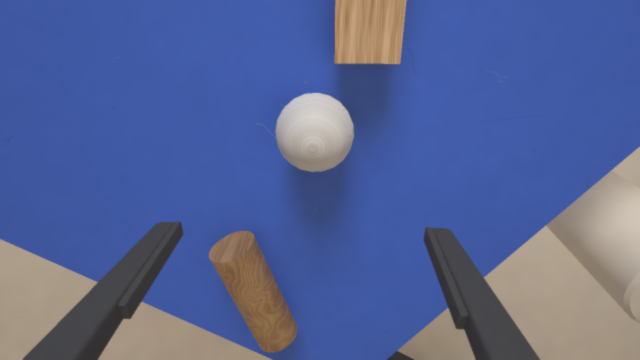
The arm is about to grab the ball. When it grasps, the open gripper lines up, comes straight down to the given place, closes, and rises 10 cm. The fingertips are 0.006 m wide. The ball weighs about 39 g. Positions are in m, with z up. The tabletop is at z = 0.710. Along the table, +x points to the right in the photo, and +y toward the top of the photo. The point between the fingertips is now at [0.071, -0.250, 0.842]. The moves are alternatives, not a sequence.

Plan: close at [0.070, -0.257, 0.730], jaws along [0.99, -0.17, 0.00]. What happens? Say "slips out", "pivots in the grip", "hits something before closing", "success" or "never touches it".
success

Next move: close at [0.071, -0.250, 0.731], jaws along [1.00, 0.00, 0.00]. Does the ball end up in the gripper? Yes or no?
Yes
